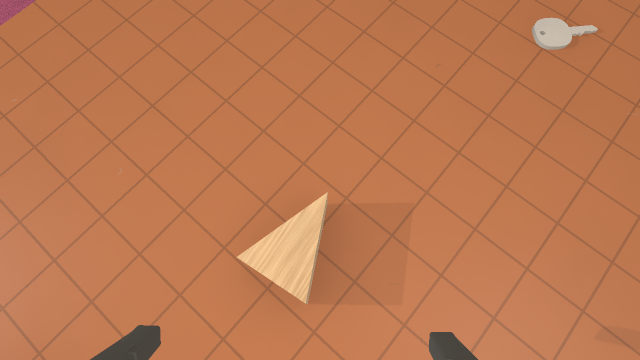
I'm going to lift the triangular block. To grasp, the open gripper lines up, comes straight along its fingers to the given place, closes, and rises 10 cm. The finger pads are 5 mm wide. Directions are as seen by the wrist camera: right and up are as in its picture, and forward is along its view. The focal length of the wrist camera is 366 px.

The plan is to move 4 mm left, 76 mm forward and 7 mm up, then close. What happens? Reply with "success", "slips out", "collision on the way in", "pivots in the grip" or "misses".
misses

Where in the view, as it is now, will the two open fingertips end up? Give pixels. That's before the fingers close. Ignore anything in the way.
(214, 264) and (381, 267)

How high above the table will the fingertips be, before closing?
31 mm
